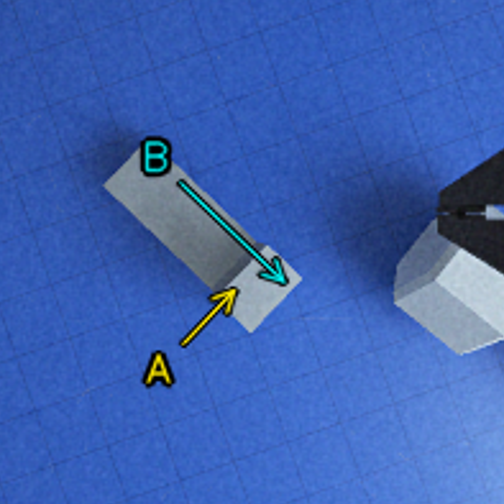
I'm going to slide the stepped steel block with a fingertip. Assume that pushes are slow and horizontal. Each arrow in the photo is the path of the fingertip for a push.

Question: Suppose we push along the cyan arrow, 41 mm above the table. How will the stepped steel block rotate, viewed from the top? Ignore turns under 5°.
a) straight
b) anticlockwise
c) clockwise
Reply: c
